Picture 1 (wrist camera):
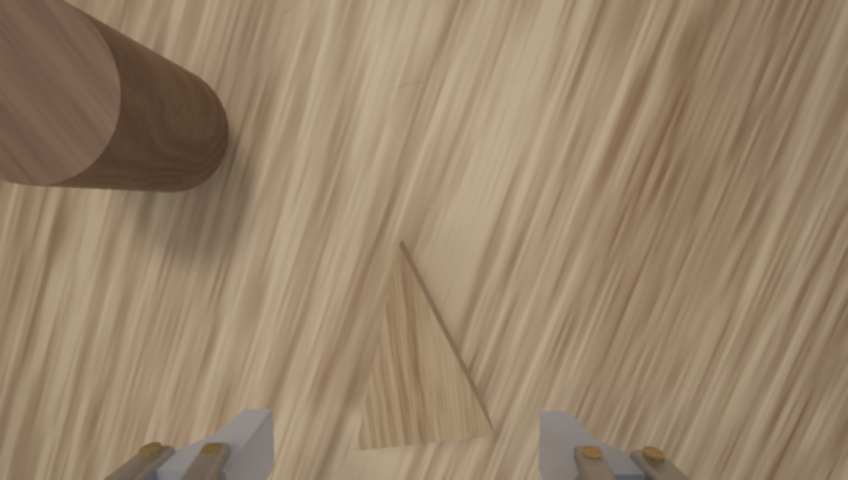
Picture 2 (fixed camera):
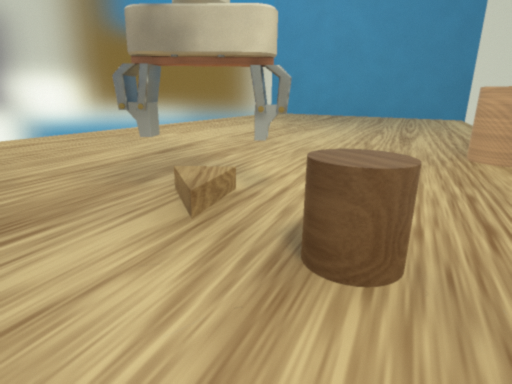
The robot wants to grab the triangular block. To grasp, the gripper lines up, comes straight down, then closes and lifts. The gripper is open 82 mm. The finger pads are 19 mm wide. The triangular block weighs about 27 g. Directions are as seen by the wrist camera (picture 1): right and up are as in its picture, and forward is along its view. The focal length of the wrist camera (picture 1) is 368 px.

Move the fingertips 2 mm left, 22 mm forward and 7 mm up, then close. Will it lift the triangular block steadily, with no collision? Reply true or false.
false
